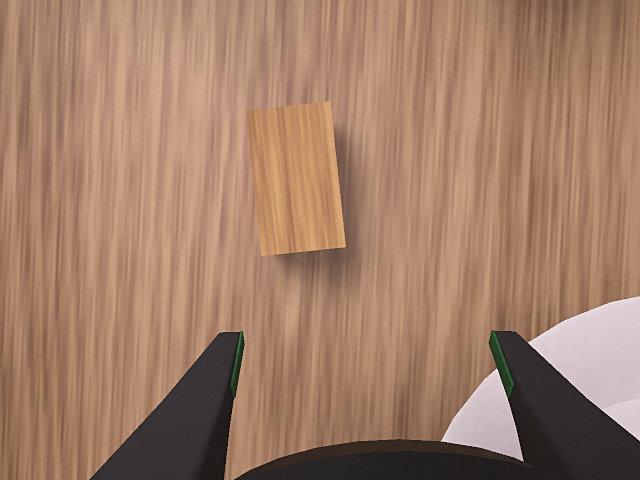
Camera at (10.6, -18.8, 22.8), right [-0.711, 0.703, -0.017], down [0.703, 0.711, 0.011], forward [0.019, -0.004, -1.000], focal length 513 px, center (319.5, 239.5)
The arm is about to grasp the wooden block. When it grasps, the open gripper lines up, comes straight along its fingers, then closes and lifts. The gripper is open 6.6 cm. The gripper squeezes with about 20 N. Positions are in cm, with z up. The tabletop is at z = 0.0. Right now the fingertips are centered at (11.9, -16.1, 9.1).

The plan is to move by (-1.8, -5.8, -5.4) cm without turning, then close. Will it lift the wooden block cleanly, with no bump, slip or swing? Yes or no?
No

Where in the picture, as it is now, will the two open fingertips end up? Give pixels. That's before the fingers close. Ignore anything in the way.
(192, 165) and (369, 163)
